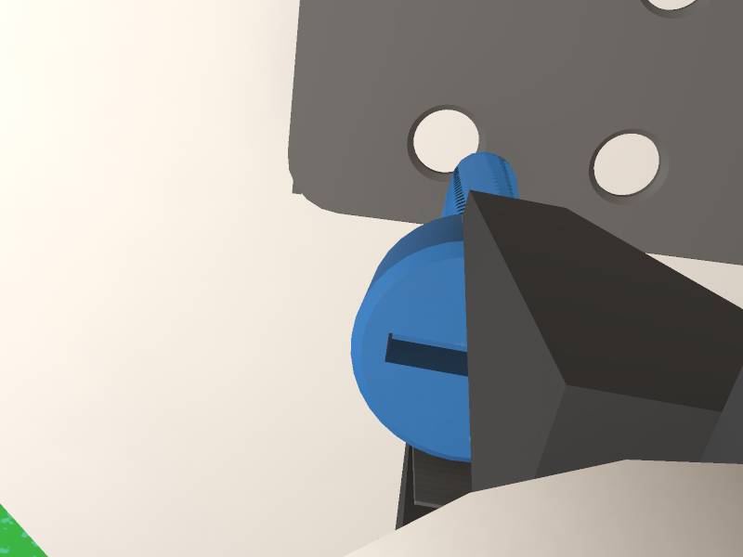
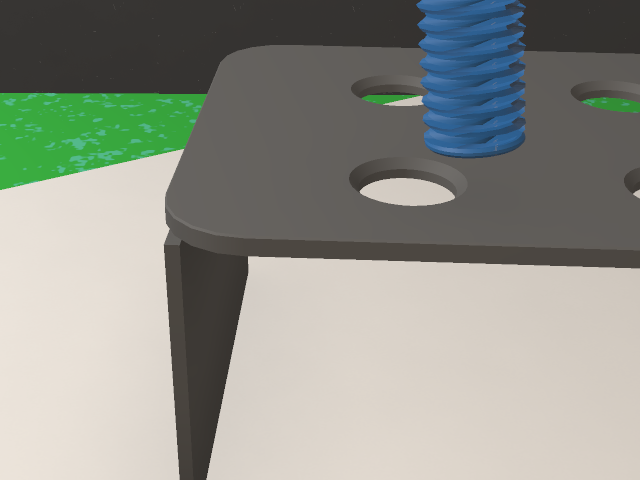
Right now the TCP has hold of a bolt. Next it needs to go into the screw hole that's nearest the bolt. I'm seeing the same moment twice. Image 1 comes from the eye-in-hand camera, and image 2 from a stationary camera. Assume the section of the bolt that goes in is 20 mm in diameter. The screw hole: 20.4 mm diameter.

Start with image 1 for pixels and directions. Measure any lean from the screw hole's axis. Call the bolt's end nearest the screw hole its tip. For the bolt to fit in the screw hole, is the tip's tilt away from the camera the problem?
Yes
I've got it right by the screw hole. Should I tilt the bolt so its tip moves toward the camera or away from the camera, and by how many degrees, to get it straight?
Tip toward the camera, 6°
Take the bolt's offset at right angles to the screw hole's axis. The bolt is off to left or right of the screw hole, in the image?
Right
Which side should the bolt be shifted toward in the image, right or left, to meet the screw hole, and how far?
Left, 8.4 mm
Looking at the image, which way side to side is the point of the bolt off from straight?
Right
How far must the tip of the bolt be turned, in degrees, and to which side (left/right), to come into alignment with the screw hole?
4 degrees, left
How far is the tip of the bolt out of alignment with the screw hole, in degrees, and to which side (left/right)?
4 degrees, right
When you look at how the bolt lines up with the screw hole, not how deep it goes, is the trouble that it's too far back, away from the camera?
Yes
